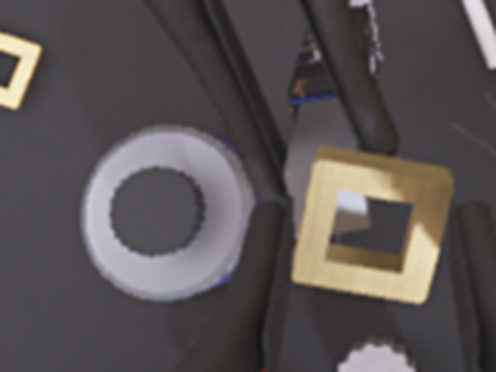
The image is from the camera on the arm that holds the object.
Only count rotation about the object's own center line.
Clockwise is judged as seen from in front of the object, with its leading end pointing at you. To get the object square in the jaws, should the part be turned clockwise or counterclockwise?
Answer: clockwise
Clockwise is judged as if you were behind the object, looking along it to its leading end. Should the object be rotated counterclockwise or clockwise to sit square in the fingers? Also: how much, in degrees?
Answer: counterclockwise, 12 deg
